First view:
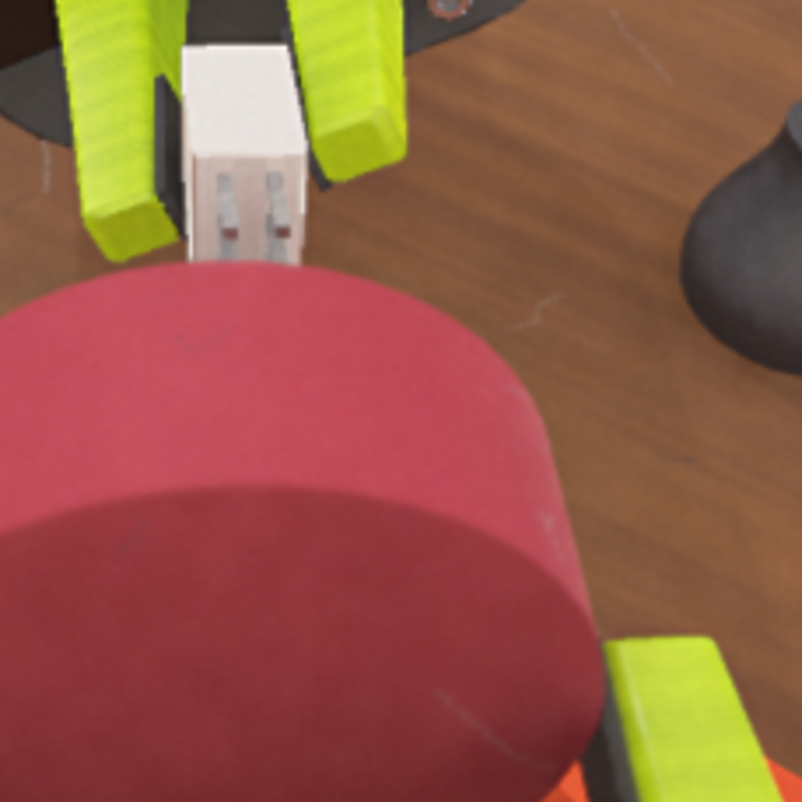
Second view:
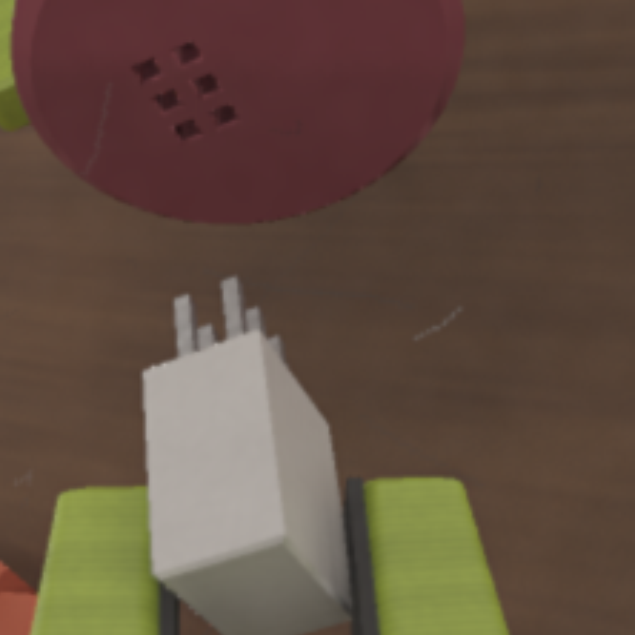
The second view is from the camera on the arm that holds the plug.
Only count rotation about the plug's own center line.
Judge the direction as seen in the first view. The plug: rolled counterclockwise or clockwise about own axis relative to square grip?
Clockwise

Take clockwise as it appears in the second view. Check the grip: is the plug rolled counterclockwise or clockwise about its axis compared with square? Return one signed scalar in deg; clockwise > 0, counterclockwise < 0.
-25
